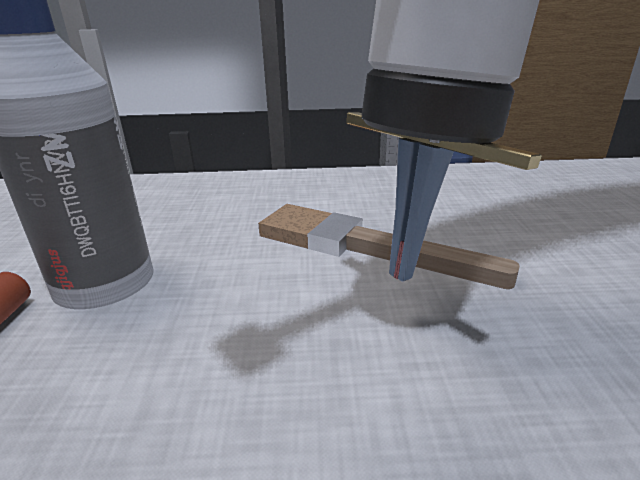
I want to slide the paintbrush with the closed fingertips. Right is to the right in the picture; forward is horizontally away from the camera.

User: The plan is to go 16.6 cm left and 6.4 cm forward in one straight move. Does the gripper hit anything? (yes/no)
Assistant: yes
